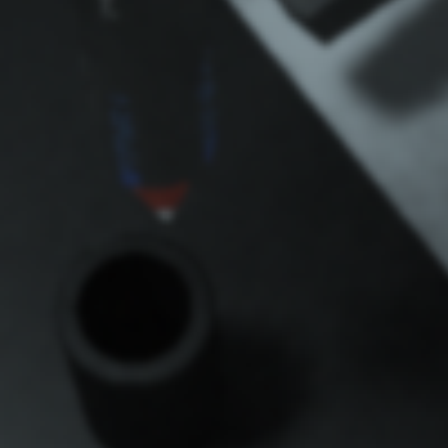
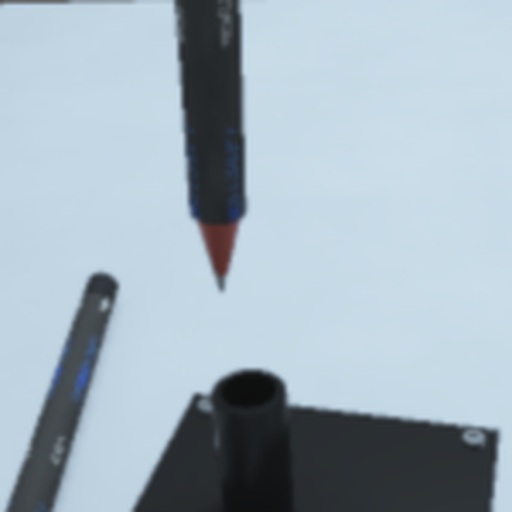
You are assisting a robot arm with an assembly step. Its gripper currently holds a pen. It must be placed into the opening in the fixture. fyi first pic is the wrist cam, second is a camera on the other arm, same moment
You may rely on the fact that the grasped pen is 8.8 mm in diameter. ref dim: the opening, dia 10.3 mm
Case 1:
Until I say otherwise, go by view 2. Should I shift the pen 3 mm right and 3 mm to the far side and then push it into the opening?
No. Swing the pen's upper end 2 degrees left and 3 degrees to the far side, pivoting on its lower end. Then make that move, and guide it straight in.
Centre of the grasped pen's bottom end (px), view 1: [166, 214]
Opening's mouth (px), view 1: [134, 308]
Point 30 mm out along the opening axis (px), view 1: [110, 195]
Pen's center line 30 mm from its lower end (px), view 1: [143, 46]
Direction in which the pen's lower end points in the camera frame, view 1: [0.05, 0.42, 0.91]
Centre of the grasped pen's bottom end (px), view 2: [222, 290]
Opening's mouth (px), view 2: [248, 390]
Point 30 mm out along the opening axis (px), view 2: [235, 245]
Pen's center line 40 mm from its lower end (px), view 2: [210, 55]
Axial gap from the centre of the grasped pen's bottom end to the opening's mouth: 23 mm
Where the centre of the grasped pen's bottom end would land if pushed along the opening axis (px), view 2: [233, 401]
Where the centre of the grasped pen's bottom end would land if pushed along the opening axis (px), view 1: [179, 299]

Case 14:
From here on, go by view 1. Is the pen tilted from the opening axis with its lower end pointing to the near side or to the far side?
Near side

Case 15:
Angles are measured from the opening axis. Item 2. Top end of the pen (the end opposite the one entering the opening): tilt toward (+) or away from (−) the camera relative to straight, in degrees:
-4°
